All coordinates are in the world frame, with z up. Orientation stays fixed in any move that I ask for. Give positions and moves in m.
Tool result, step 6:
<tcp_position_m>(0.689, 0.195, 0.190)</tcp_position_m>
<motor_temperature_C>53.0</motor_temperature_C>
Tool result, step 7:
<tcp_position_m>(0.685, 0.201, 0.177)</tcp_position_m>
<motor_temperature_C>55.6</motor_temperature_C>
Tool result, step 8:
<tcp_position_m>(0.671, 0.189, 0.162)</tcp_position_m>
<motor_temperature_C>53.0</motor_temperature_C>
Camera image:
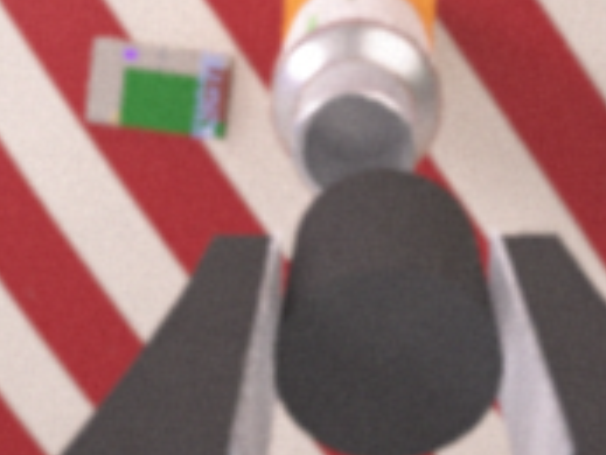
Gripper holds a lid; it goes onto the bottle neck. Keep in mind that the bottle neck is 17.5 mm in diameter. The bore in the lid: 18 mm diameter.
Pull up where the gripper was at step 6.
(0.689, 0.195, 0.190)
